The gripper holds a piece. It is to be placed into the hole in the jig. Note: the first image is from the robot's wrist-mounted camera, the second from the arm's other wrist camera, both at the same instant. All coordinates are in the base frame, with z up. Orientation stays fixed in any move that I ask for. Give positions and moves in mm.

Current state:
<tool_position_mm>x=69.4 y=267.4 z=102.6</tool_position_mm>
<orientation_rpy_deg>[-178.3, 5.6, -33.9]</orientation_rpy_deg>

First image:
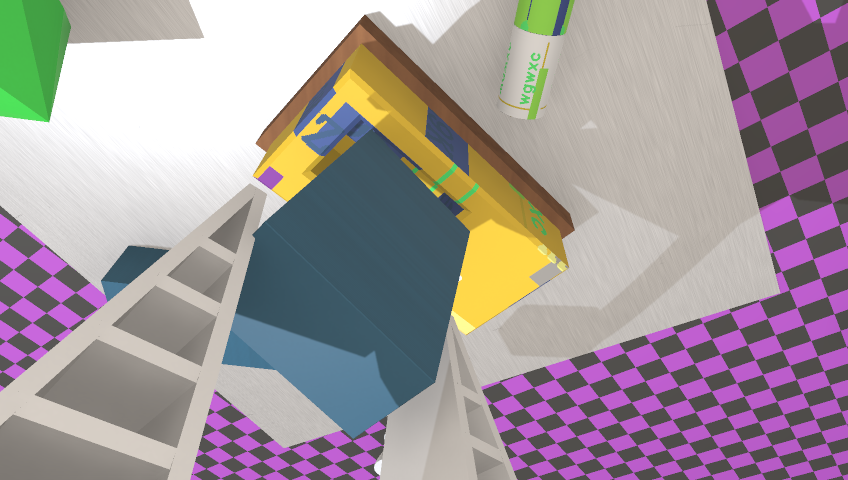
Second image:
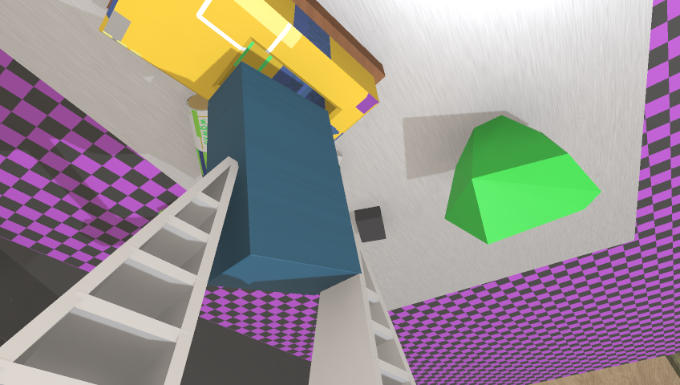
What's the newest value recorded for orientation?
[-178.3, 5.6, -33.9]

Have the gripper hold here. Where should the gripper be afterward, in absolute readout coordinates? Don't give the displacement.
x=69.4 y=267.4 z=102.6
